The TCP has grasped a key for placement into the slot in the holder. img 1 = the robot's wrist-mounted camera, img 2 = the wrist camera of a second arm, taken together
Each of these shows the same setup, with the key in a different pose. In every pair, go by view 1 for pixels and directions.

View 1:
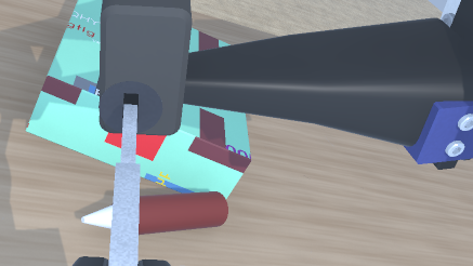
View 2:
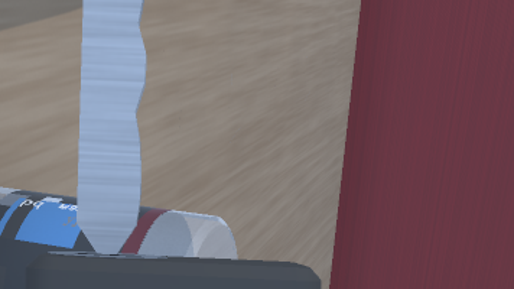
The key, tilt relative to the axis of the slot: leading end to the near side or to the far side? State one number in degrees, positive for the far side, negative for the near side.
0

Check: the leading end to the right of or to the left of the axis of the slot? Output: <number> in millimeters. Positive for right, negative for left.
0.0
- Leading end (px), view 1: (130, 108)
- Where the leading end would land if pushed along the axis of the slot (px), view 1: (130, 108)

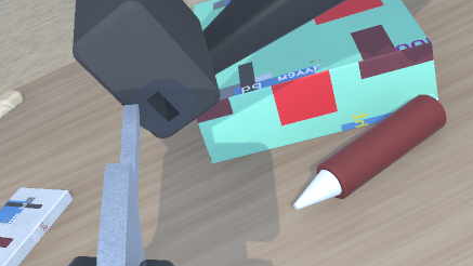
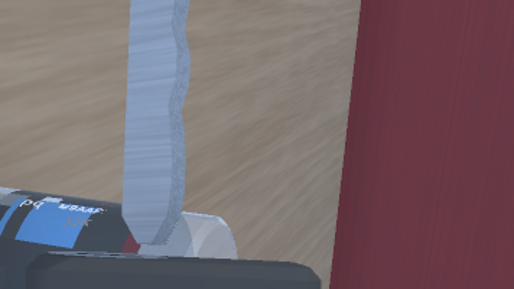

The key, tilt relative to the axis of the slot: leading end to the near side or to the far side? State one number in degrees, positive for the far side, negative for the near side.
-3

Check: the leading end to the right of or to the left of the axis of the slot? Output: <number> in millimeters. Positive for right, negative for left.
-6.0
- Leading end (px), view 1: (132, 108)
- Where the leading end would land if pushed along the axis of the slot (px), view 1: (132, 105)

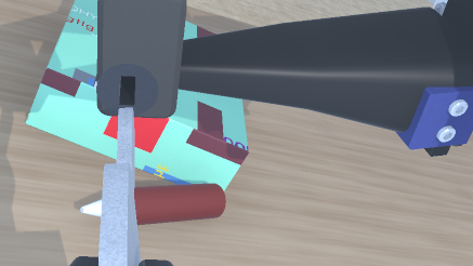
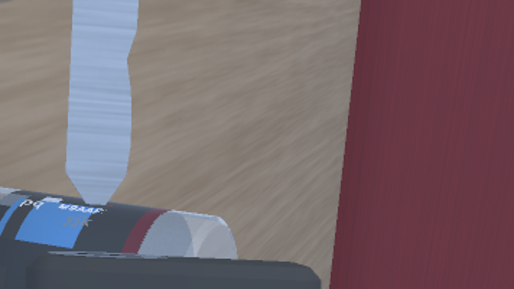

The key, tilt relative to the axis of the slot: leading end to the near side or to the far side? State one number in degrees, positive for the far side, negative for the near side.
1

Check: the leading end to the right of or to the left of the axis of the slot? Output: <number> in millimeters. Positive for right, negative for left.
0.1
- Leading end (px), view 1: (126, 111)
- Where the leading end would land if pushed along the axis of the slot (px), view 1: (127, 96)

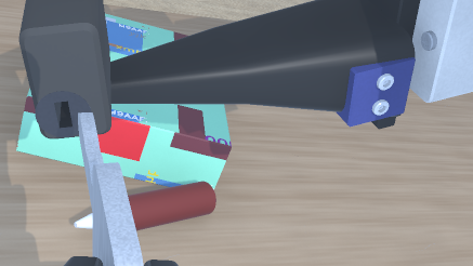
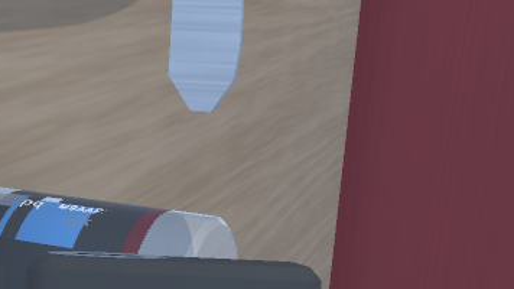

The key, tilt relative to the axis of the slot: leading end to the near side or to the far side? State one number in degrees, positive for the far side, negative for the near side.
2

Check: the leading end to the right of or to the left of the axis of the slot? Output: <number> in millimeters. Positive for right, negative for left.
4.3
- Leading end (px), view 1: (84, 116)
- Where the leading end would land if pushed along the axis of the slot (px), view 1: (85, 77)
